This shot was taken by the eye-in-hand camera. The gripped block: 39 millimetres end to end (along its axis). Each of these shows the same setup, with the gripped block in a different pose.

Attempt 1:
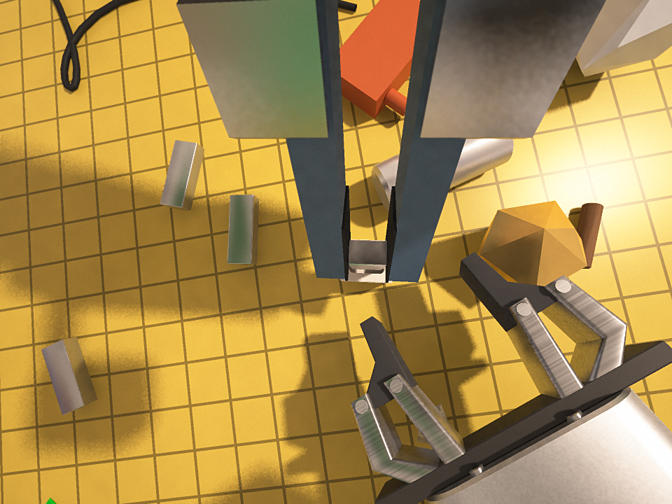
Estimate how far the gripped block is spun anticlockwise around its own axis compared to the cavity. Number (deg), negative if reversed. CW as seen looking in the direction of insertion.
0
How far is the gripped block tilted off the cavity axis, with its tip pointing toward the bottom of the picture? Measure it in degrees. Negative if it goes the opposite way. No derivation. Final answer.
0
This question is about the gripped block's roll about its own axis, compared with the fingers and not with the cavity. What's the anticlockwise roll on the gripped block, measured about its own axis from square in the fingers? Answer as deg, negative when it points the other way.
0
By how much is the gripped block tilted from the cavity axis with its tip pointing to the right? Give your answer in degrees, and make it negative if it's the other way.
0
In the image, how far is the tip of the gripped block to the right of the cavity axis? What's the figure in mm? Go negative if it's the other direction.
0
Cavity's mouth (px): (366, 260)

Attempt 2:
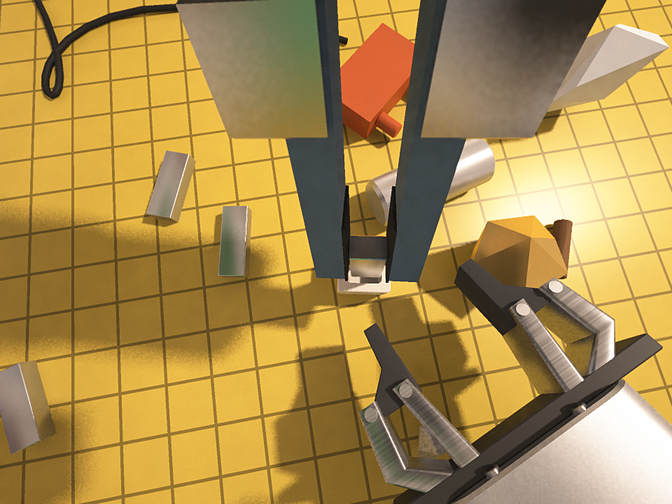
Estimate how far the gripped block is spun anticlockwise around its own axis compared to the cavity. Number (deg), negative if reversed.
-1
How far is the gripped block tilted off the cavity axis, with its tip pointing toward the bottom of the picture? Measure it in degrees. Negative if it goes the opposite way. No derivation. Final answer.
3
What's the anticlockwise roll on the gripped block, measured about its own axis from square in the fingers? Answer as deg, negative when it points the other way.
0
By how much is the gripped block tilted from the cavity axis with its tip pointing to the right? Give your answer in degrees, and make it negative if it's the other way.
5
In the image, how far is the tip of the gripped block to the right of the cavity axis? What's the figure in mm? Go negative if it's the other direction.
0
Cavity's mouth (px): (364, 270)

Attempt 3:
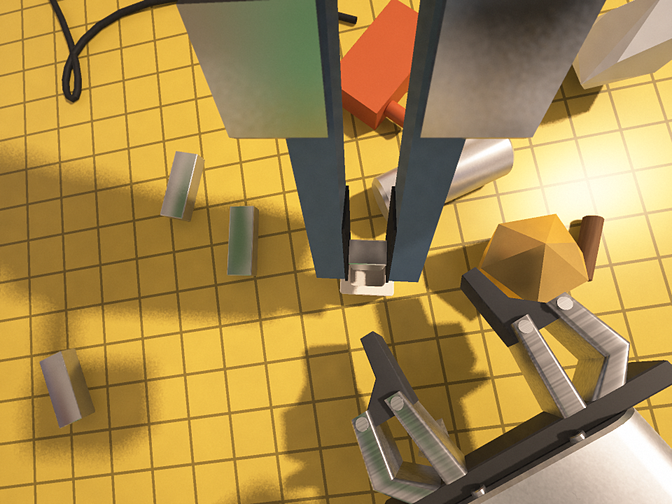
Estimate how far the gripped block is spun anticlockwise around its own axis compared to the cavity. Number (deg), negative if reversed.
0
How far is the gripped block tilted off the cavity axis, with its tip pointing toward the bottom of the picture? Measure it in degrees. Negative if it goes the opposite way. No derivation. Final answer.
0
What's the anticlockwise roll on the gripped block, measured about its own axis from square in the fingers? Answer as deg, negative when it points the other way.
0
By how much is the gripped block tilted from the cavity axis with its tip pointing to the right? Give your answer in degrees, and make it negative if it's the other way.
0
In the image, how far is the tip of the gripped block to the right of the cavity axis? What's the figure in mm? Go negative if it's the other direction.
0
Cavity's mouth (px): (367, 273)

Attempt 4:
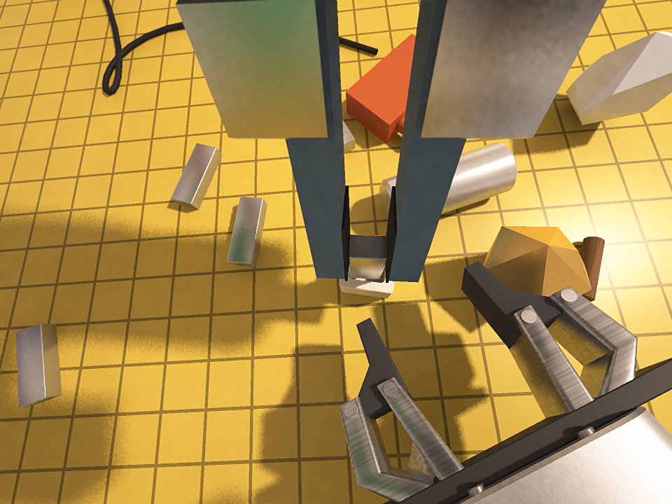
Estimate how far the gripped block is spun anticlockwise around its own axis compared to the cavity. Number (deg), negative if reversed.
5
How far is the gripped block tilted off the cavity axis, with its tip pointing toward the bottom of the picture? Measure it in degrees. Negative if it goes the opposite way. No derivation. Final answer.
0
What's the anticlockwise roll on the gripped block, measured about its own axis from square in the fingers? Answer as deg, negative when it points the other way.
0
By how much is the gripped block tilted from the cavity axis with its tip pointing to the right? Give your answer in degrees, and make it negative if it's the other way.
0
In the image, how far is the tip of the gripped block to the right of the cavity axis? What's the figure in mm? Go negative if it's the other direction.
-1
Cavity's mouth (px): (368, 268)

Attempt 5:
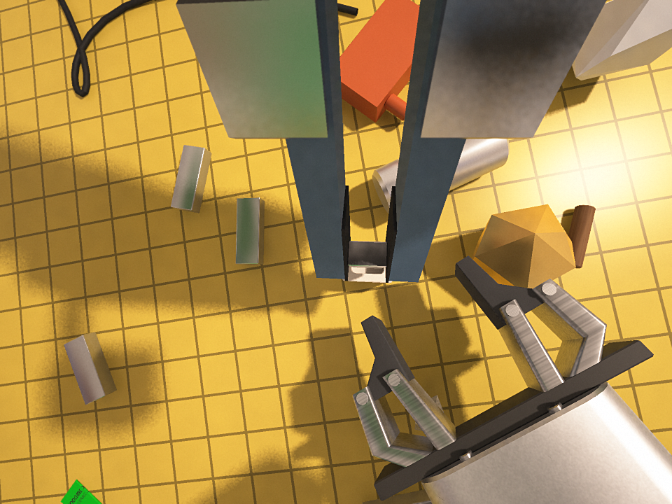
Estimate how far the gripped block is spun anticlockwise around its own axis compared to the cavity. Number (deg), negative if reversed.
0
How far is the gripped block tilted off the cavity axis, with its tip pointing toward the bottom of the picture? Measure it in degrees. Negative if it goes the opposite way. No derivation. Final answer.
0
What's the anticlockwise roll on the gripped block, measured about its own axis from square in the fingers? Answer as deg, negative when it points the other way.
0
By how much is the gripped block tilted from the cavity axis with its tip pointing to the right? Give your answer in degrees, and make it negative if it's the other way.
0
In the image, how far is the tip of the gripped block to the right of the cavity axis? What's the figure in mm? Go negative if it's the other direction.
0
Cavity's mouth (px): (367, 261)

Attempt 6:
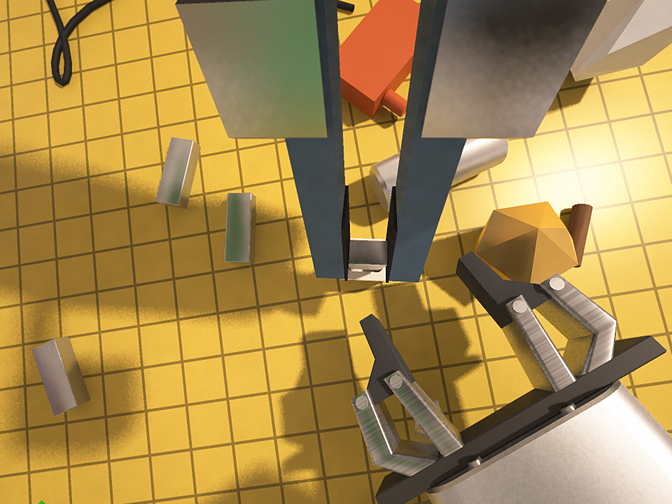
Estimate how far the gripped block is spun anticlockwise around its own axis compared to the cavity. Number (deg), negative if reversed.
0
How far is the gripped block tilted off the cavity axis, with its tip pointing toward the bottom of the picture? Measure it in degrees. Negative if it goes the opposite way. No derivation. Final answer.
0
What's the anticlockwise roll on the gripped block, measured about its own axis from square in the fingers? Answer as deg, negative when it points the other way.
0
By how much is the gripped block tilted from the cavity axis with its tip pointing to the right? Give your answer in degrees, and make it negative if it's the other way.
0
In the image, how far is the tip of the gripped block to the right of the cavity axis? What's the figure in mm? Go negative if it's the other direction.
0
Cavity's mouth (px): (365, 259)

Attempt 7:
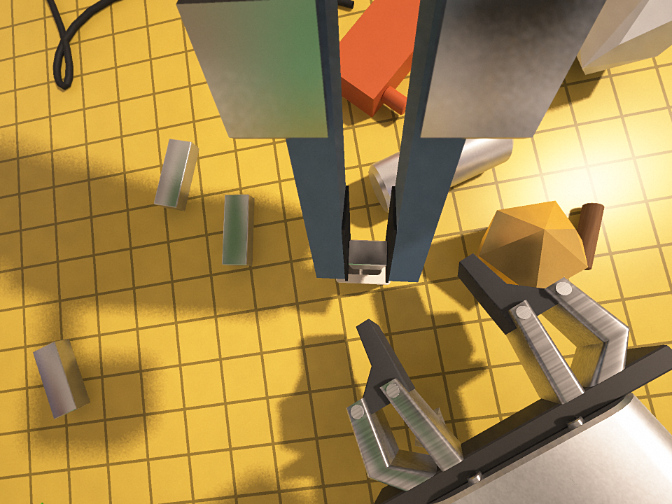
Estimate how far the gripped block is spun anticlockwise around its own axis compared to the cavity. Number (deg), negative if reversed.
0
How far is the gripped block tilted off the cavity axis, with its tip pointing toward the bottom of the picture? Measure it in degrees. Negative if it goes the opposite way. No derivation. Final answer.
0
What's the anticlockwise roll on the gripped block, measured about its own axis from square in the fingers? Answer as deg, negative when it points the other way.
0
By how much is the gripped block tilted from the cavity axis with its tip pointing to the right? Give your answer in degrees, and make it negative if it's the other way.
0
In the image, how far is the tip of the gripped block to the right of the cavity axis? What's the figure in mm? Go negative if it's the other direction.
1
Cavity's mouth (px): (363, 261)

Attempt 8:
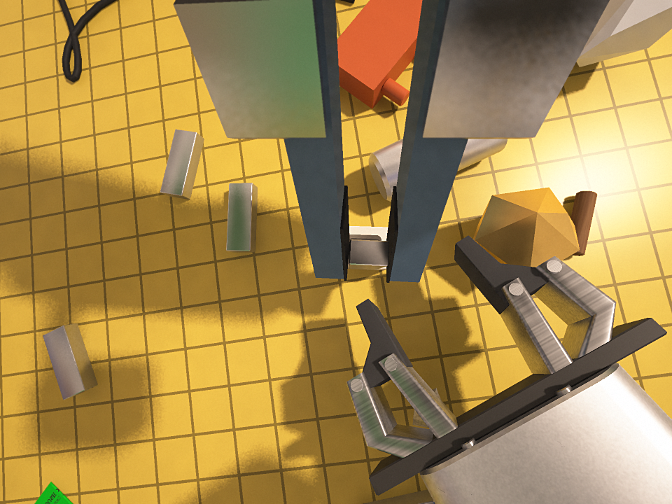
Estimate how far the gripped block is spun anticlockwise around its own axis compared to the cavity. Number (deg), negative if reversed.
0
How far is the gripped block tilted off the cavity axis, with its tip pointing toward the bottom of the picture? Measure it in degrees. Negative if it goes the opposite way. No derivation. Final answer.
0
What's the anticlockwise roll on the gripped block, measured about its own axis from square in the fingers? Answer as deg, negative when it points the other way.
0
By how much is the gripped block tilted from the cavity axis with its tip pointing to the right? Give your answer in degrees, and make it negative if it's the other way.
-4
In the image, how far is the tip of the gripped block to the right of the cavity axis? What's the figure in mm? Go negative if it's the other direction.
-1
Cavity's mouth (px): (363, 246)
